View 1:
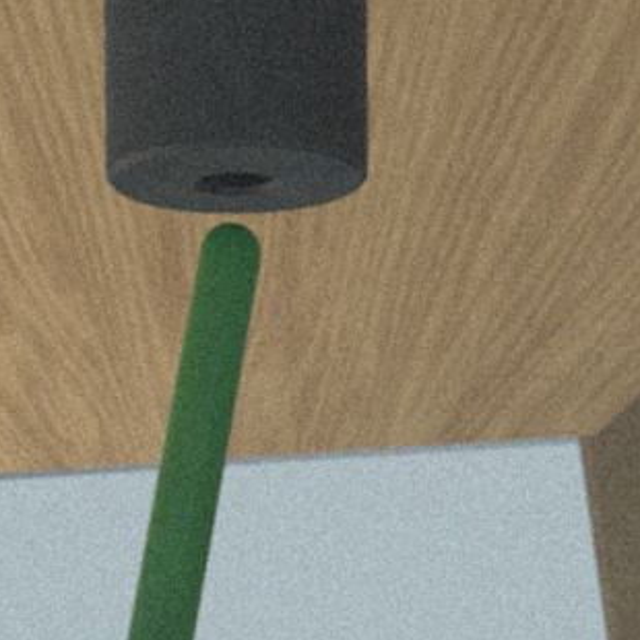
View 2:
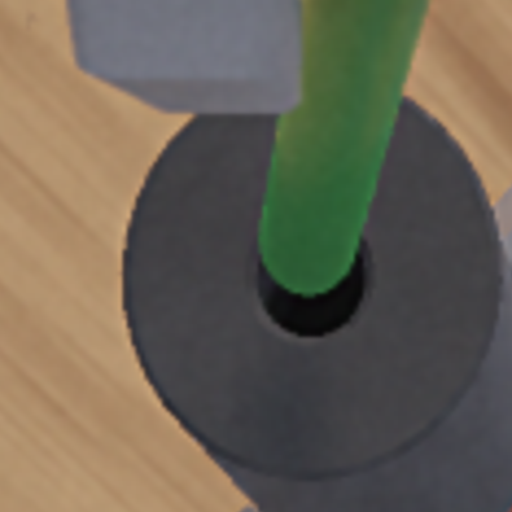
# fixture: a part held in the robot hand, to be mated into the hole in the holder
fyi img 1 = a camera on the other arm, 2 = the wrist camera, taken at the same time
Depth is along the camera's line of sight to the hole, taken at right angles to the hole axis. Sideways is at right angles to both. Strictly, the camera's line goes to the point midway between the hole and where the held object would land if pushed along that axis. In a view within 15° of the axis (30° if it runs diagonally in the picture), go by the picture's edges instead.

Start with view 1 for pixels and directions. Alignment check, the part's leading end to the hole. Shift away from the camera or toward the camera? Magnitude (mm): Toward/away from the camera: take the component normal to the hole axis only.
0 mm
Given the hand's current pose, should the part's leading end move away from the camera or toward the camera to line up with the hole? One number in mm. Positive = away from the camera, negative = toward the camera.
0
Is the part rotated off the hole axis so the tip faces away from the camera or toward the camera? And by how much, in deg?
10° away
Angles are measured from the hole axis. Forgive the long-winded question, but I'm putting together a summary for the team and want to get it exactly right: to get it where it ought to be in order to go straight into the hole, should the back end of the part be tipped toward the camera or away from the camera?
Away
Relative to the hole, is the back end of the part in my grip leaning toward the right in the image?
No
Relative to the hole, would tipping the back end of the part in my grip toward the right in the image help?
Yes
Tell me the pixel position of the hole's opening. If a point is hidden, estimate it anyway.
(237, 184)
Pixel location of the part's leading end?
(235, 225)
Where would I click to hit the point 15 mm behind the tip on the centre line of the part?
(200, 420)
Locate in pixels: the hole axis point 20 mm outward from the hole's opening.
(240, 453)
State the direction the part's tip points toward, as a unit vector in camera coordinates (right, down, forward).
[0.17, -0.97, 0.16]
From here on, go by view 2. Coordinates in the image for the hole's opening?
(309, 275)
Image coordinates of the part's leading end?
(303, 256)
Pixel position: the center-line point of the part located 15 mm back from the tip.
(330, 141)
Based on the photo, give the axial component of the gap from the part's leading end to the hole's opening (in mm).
3
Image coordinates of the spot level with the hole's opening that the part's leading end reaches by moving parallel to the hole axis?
(314, 276)
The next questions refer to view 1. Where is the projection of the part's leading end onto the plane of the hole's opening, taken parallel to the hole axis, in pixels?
(235, 183)
